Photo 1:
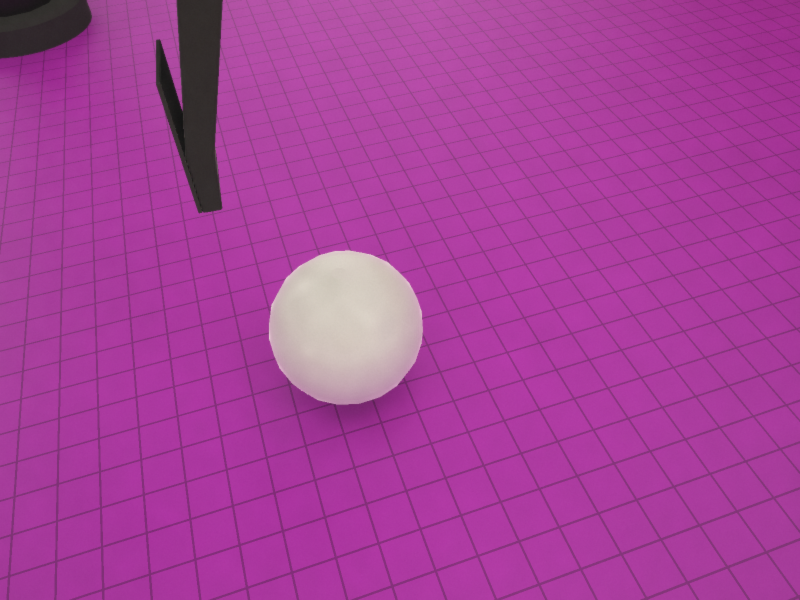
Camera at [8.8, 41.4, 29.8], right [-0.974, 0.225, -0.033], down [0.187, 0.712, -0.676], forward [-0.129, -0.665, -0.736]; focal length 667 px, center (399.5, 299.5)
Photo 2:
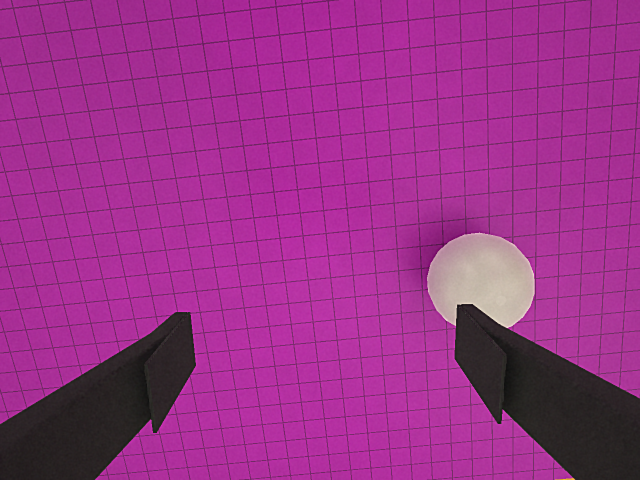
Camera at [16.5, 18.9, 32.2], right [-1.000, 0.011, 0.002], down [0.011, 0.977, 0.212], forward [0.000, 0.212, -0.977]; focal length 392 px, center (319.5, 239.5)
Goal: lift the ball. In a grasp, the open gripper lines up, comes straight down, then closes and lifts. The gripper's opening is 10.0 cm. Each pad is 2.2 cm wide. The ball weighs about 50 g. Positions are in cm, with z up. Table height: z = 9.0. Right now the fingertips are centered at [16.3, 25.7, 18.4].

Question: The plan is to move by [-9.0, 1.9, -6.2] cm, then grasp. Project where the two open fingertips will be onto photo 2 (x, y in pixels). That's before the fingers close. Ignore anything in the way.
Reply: [396, 317] and [578, 312]

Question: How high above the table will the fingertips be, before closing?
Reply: 3.1 cm

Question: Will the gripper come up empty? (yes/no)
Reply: no
